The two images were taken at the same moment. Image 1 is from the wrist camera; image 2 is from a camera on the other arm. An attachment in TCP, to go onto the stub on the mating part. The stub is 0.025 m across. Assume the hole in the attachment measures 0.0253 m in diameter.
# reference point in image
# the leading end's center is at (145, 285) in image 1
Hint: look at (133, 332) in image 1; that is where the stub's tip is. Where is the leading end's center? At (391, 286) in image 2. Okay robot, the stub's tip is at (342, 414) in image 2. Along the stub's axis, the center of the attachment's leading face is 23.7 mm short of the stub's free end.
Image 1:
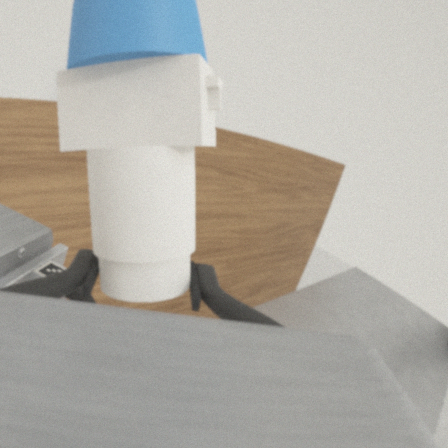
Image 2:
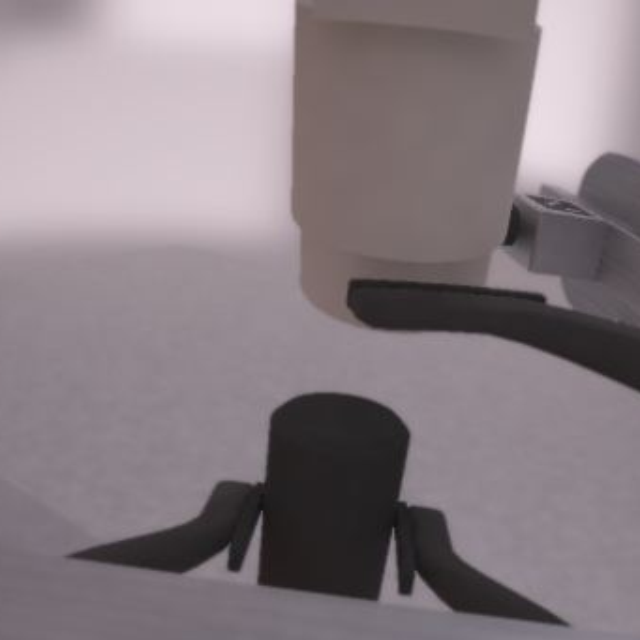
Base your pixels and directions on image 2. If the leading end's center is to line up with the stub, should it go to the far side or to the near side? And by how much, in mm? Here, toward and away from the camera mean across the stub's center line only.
near side, 1 mm

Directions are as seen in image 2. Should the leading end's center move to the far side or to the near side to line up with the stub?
near side

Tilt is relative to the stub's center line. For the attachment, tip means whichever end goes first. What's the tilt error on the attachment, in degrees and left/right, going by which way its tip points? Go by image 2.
2° right

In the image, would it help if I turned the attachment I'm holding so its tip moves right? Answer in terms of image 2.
No

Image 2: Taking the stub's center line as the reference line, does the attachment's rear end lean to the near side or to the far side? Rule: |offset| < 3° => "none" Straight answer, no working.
near side

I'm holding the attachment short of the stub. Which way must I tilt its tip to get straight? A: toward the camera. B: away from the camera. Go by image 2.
A

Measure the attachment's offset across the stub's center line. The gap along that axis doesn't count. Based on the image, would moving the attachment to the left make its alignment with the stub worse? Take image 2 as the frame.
No
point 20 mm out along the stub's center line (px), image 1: (145, 287)
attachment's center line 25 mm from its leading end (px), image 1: (142, 211)
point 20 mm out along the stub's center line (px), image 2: (356, 304)
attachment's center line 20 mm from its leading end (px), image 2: (403, 172)
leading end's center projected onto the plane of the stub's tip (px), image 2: (371, 416)
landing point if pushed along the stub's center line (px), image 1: (130, 340)
